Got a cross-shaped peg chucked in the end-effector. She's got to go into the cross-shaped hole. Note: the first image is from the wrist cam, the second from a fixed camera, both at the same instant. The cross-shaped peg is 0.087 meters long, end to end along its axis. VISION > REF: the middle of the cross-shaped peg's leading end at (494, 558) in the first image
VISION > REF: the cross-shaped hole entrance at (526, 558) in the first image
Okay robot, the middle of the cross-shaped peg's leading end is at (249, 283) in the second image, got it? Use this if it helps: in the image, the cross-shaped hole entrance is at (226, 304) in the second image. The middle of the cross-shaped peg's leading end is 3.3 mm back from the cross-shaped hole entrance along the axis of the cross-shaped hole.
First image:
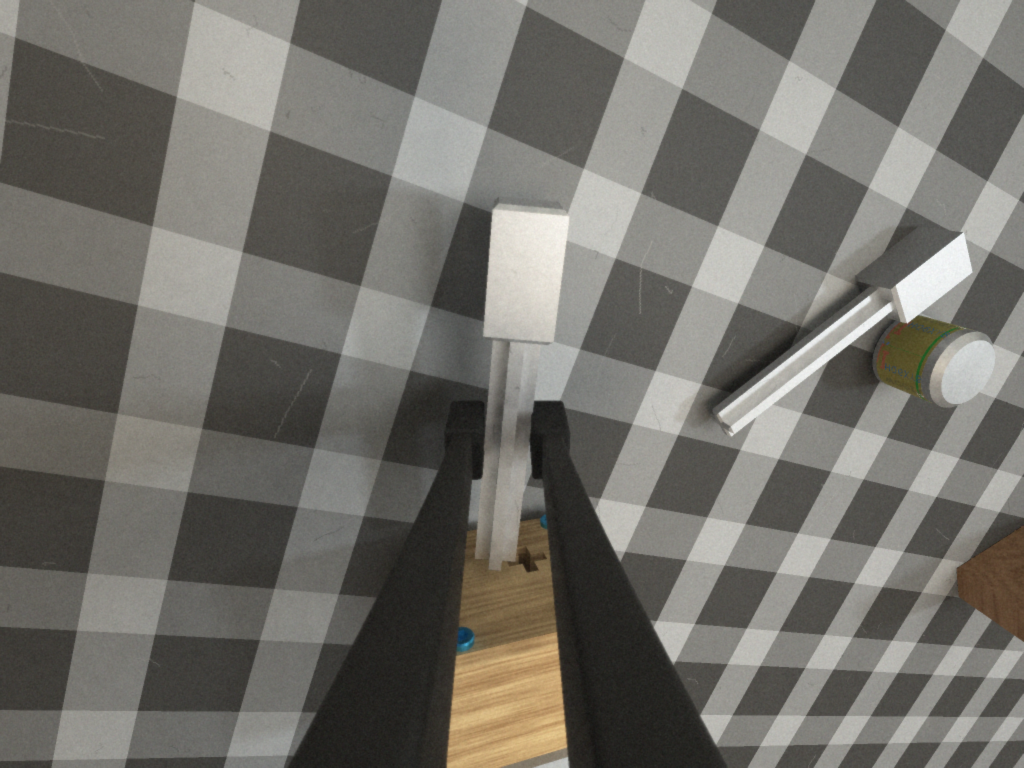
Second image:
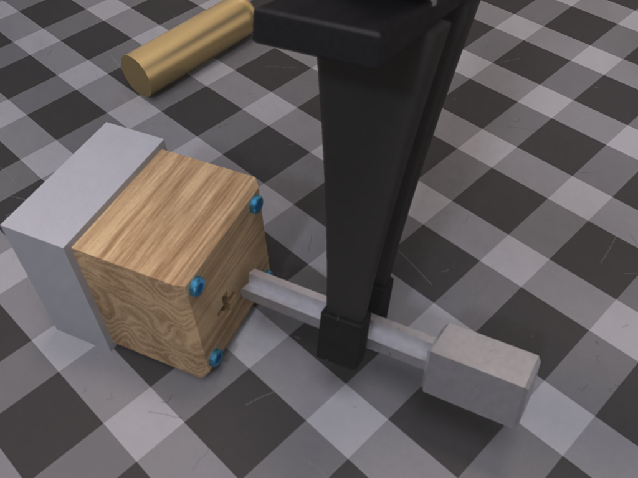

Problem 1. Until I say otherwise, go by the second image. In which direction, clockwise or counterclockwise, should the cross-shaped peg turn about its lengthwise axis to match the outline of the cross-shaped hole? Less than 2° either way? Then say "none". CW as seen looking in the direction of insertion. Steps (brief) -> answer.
Across its tip, its midline runs from (249, 295) to (249, 271)
Matched to the cross-shaped hole, that would run from (252, 293) to (247, 274)
So it's rolled about 17° clockwise
Answer: counterclockwise
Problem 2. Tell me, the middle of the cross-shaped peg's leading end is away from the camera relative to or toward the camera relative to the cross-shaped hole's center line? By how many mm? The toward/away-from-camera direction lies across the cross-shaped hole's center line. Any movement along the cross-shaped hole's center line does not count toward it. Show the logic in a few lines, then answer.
The second image: tip at (249, 283), cross-shaped hole at (226, 304)
The first image: tip at (494, 558), cross-shaped hole at (526, 558)
Let g be the gap along the axis, d the offset away from the second image's camera, and s the offset downward in the second image
s ≈ -8.2 mm
In the second image it looks 4.4 mm out along the axis: 0.92 g + 0.39 d + 0.01 s = 4.4
In the first image it looks -8.0 mm across the axis (right is positive): -0.78 d + 0.63 s = -8.0
Solving: g = 3.3 mm, d = 3.6 mm
Answer: away, 3.6 mm
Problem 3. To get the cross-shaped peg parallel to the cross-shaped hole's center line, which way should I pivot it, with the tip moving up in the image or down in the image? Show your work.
Tip at (249, 283)
50 mm back along its center line: (399, 342)
If it were straight, that would be at (403, 337)
The difference has a component of 5.8 px down in the image
At about 3.56 px/mm, that's 5.8 / 3.56 = 1.6 mm
Its back end leans asin(1.6 / 50) = 2° that way, so its tip points up in the image
Answer: down
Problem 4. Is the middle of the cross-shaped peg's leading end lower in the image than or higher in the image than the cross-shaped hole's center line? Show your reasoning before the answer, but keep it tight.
Tip at (249, 283), cross-shaped hole at (226, 304)
Gap along the axis ≈ 3.3 mm
Pushed straight in, it lands at (240, 280)
Its miss has a component of 27.0 px up in the image
Scale that way ≈ 3.3 px/mm
Offset = 27.0 / 3.3 = 8.2 mm
Answer: higher
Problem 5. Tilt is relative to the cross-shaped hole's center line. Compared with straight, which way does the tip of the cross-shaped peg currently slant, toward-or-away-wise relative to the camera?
Away from the camera
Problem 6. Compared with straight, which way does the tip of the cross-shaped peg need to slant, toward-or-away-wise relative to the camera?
Toward the camera
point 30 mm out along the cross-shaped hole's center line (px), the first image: (527, 457)
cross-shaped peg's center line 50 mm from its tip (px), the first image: (513, 376)
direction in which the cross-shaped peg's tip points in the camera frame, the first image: [-0.09, 0.91, 0.40]
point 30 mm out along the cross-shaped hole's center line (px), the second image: (316, 337)
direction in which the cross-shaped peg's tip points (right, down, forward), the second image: [-0.87, -0.30, 0.39]
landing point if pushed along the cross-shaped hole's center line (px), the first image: (495, 568)
